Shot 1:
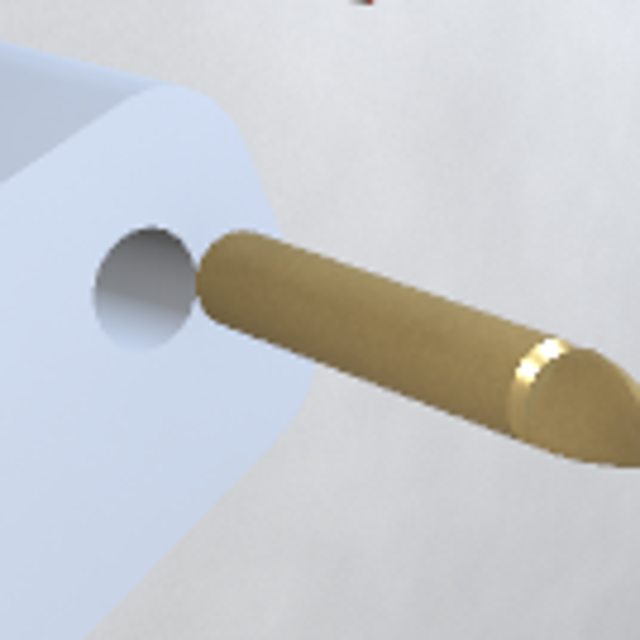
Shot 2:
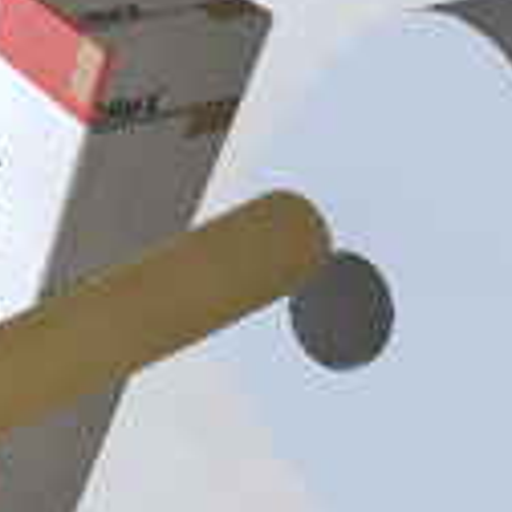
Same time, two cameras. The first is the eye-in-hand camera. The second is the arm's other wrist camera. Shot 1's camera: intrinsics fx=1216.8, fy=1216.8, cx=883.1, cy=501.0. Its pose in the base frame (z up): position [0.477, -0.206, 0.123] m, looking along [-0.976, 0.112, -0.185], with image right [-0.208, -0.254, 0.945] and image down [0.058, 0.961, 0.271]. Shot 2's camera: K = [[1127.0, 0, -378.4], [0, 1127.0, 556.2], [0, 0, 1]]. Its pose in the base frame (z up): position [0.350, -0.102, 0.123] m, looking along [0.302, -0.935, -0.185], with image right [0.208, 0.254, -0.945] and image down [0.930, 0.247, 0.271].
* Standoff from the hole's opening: 2 mm
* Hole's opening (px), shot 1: x=147, y=290

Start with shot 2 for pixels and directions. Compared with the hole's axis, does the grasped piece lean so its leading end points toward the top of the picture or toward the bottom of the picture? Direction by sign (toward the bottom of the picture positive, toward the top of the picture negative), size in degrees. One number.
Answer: -10
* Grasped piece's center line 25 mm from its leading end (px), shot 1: x=417, y=344
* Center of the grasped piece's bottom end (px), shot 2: x=293, y=235
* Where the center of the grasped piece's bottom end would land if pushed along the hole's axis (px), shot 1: x=214, y=271
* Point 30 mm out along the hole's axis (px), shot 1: x=419, y=368
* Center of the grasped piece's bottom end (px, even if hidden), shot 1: x=233, y=276

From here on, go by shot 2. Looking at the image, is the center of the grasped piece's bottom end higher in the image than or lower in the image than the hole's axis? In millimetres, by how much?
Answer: 8 mm higher

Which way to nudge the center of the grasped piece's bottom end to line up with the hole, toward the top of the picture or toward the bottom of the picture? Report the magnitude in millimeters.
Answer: 8 mm down
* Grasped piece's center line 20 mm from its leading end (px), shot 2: x=130, y=316
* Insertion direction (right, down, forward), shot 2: [0.94, -0.27, 0.18]
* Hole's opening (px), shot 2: x=338, y=311
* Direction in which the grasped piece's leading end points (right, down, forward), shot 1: [-0.88, -0.32, 0.34]
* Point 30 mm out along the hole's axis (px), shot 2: x=75, y=384
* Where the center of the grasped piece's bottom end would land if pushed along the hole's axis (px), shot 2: x=313, y=230

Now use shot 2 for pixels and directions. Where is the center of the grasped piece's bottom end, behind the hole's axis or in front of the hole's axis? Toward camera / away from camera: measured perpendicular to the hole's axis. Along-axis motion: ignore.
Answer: Behind
